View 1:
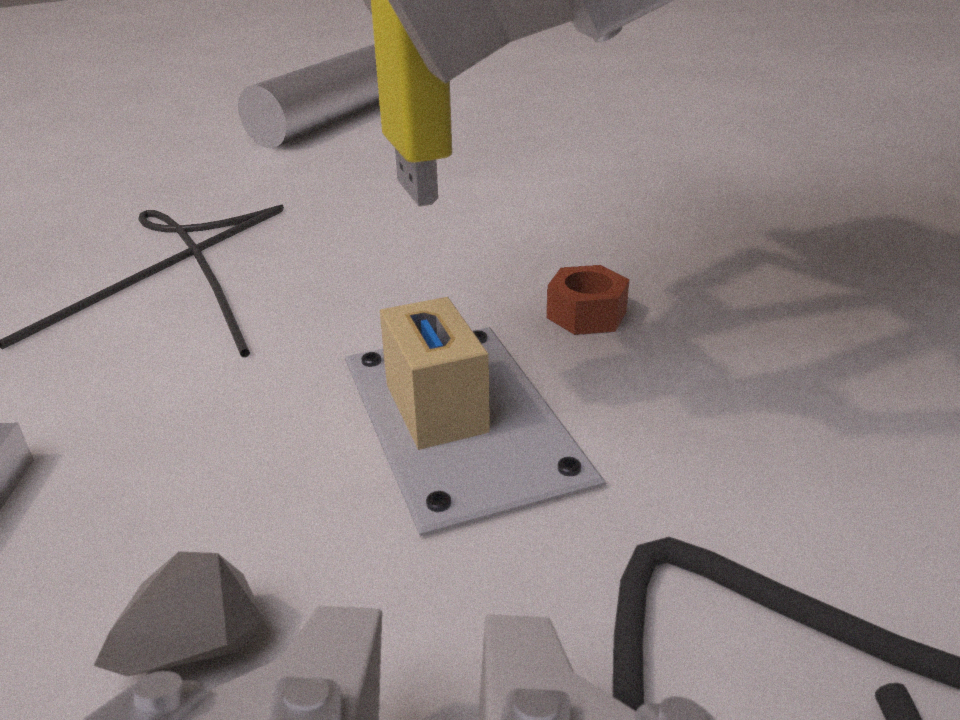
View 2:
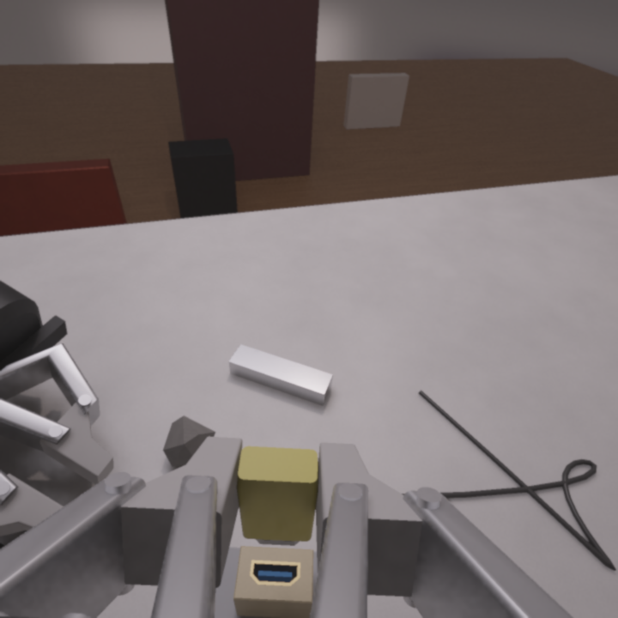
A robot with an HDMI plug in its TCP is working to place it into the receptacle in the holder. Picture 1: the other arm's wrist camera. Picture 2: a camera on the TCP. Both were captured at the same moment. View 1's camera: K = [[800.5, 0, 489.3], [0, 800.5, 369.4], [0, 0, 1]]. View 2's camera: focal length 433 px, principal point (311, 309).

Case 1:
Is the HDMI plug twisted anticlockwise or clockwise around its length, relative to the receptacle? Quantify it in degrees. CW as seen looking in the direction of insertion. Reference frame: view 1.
0°
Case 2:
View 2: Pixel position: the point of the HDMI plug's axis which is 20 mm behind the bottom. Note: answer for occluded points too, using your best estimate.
(278, 507)
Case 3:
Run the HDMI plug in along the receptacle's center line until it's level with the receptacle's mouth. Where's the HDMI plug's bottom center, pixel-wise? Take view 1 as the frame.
(427, 328)
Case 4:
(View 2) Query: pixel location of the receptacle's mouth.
(275, 573)
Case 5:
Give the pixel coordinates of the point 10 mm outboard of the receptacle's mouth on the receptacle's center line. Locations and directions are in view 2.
(275, 562)
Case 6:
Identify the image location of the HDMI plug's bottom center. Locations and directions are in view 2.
(277, 537)
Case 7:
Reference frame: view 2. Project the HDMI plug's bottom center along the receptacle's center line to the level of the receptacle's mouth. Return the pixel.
(277, 571)
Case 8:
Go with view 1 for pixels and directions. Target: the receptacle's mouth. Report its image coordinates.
(431, 329)
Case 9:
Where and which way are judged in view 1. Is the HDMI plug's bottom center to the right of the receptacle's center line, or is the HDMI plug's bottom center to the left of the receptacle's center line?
Left
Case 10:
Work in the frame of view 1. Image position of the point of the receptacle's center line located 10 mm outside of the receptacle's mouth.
(428, 287)
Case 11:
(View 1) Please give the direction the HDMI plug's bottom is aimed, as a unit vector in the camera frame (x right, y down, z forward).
[0.01, 0.83, 0.56]
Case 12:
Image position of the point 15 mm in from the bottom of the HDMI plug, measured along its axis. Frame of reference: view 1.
(414, 112)
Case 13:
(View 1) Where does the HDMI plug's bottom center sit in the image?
(419, 192)
